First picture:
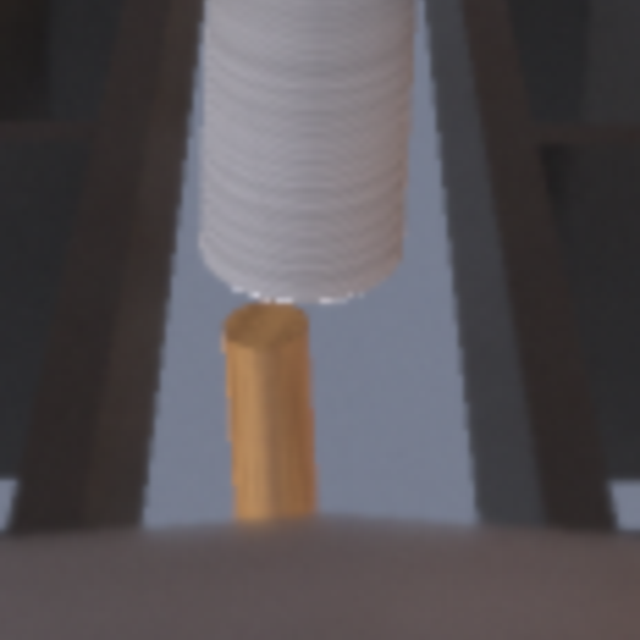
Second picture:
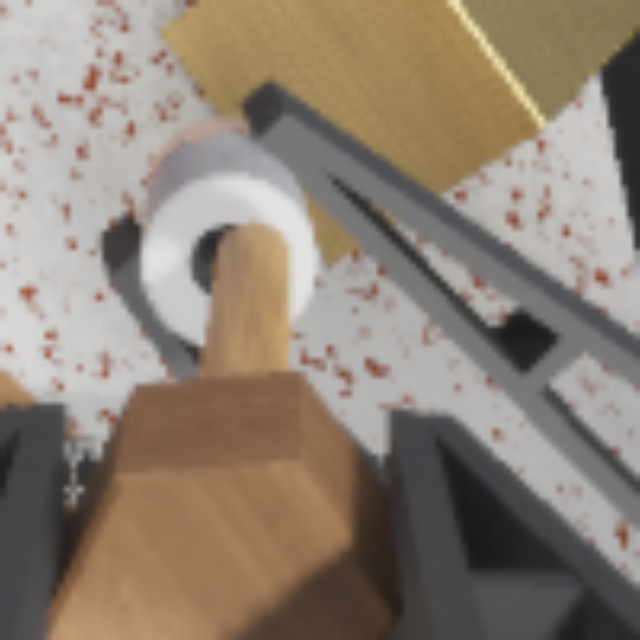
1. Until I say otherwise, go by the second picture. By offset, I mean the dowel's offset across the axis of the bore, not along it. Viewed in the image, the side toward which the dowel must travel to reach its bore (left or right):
Left
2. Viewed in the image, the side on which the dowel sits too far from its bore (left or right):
Right
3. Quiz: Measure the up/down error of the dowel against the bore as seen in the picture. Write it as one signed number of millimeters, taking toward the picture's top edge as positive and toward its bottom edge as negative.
+1.0 mm
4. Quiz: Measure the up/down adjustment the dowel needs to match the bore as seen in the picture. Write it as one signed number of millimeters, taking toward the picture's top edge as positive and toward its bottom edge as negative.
-1.0 mm
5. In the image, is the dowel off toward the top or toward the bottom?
Top
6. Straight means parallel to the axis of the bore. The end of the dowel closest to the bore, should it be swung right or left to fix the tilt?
It should be swung left.
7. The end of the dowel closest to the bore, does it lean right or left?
It leans right.
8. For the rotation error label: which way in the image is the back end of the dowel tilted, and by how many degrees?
Left, 2°
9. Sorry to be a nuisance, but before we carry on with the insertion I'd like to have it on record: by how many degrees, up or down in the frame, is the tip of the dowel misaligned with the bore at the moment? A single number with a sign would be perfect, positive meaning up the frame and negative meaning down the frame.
+4°
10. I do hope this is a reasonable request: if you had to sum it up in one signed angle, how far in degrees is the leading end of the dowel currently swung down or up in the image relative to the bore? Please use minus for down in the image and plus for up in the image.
+4°
